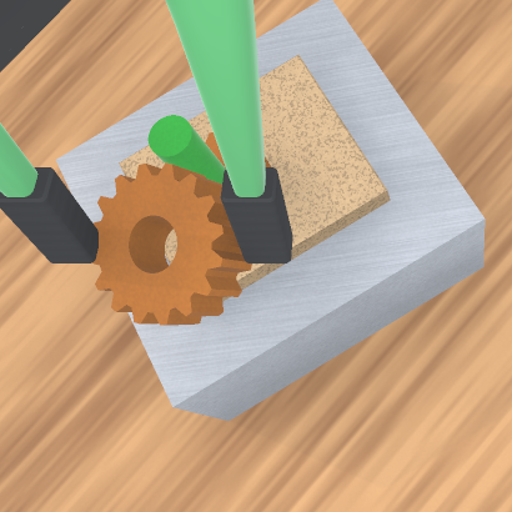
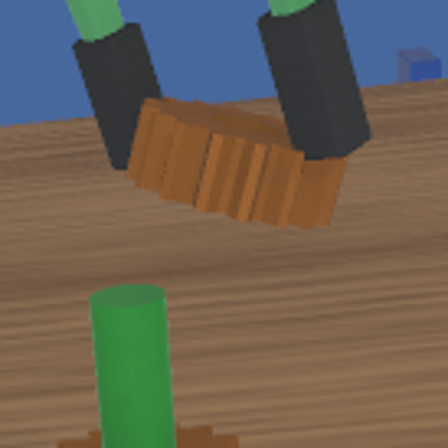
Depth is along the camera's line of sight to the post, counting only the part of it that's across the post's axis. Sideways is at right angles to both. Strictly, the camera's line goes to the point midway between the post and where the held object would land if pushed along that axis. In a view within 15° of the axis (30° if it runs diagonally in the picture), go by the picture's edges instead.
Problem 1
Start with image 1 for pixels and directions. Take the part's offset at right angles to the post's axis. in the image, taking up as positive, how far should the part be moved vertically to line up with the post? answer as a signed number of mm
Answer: +16 mm
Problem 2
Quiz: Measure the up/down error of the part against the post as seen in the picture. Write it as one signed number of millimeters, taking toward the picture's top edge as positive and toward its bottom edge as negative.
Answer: -16 mm
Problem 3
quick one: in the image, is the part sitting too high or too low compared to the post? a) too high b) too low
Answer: b
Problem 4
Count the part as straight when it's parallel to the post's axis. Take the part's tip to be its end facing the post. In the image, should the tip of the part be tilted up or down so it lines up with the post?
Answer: down
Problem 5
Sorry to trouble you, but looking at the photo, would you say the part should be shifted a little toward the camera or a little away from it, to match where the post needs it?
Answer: away
